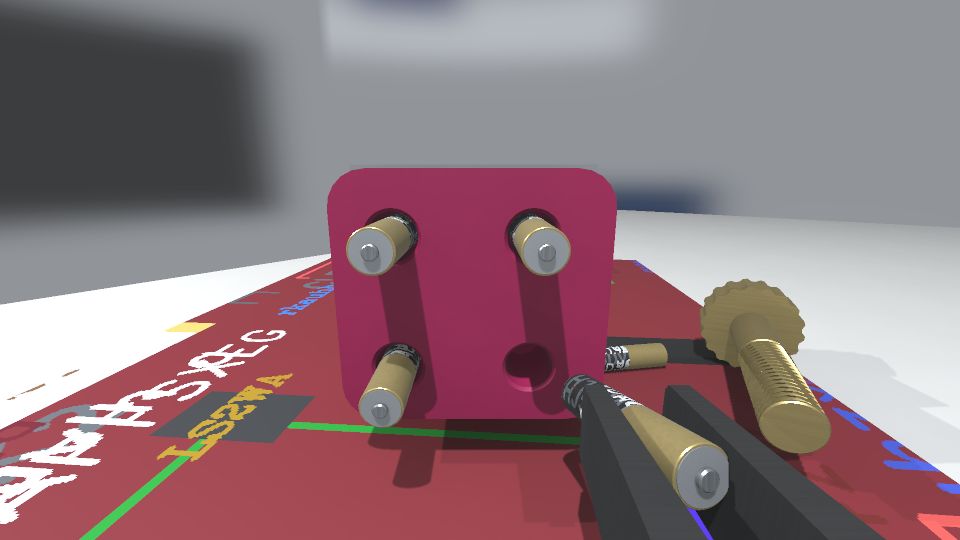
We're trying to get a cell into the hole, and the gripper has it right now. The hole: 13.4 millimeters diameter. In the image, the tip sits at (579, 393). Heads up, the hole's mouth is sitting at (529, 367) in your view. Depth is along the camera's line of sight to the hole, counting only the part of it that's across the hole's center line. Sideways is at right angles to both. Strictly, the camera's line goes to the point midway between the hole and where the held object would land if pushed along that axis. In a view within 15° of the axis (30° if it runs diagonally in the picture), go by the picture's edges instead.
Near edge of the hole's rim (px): (521, 346)
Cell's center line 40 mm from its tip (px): (686, 465)
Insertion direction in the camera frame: [0.00, -0.23, 0.97]
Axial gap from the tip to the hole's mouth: 8.8 mm
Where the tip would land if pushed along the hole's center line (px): (572, 377)
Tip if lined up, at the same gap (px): (533, 382)

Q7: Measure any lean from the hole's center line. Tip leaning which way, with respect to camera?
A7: Away from the camera.

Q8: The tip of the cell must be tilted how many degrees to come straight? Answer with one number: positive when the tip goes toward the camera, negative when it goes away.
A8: +9°

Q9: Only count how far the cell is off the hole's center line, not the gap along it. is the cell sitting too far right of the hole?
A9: yes

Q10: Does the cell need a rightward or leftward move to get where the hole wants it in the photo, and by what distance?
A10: Leftward, 10.4 mm

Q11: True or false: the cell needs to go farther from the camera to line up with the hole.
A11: False

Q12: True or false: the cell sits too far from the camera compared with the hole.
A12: True

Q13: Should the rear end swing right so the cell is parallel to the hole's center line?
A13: No

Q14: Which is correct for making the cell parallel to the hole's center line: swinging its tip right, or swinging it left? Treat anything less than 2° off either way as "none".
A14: Right
